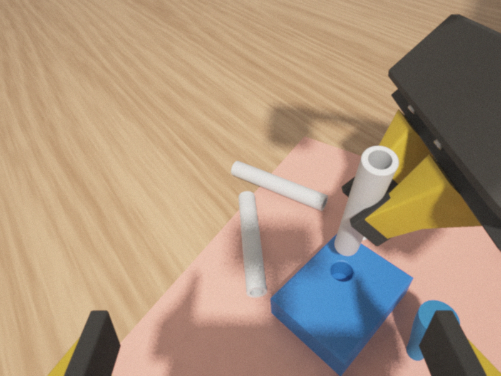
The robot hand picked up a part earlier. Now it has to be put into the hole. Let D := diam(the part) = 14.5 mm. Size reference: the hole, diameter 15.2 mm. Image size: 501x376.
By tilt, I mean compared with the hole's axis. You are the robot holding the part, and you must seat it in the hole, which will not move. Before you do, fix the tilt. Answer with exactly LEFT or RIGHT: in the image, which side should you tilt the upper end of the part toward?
LEFT
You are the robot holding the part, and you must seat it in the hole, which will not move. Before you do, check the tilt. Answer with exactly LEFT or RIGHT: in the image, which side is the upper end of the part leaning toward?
RIGHT
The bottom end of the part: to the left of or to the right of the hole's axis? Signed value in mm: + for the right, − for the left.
-0.7
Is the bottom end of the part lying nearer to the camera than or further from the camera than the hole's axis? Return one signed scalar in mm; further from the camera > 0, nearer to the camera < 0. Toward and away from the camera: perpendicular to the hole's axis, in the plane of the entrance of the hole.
1.8
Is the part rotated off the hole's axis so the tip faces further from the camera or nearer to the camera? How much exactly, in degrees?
13 degrees further
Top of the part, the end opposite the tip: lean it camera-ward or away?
Away
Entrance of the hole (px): (342, 270)
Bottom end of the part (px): (346, 244)
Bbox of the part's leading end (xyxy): [334, 233, 358, 255]
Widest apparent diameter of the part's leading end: 24 px
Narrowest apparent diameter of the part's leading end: 21 px
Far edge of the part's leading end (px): (348, 234)
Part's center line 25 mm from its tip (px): (353, 228)
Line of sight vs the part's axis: 24 degrees
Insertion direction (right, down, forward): [0.07, 0.69, 0.72]
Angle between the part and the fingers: 50 degrees
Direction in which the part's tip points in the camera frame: [0.08, 0.51, 0.86]
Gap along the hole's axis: 27.1 mm
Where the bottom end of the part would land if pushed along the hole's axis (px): (341, 268)
